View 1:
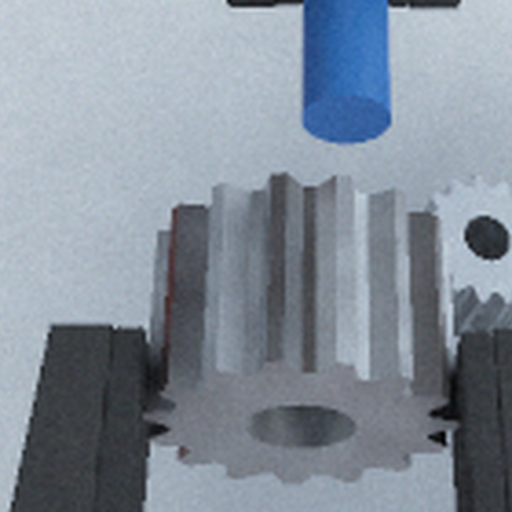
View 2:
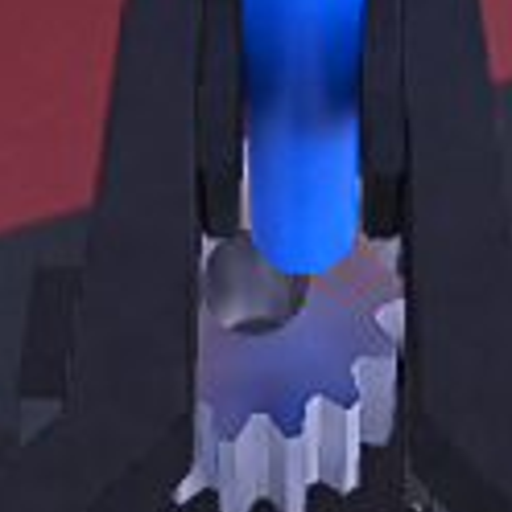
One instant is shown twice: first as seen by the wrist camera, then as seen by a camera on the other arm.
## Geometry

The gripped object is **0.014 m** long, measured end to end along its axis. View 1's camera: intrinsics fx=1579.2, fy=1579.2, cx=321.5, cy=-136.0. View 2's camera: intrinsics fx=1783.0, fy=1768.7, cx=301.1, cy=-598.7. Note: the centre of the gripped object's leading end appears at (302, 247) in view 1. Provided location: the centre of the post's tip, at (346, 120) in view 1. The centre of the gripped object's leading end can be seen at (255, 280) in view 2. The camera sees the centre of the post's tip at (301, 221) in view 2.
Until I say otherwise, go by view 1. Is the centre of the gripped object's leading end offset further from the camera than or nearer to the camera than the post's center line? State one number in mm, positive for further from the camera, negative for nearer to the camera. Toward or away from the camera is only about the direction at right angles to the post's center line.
1.1

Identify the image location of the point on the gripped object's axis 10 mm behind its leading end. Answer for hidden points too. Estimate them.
(301, 370)

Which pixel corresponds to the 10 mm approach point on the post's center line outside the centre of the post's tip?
(347, 230)

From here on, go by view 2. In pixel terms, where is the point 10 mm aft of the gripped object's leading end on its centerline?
(257, 343)

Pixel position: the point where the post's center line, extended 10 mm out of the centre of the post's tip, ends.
(301, 290)

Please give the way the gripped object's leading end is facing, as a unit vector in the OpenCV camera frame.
[0.00, -0.79, -0.61]

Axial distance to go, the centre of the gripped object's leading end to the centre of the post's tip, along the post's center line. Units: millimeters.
10.9 mm

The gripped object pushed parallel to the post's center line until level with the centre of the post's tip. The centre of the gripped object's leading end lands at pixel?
(252, 205)

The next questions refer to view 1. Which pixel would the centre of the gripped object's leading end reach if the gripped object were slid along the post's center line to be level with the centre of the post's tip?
(304, 127)
